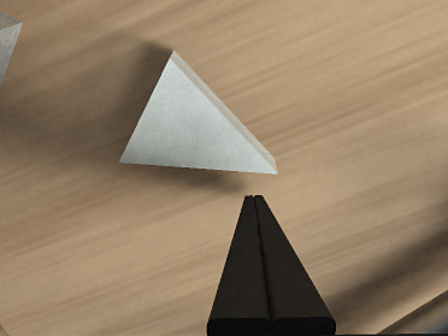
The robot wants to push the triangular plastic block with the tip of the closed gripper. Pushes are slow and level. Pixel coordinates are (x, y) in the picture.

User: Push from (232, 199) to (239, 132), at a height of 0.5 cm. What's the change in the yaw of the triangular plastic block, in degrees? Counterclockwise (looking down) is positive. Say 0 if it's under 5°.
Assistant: 30
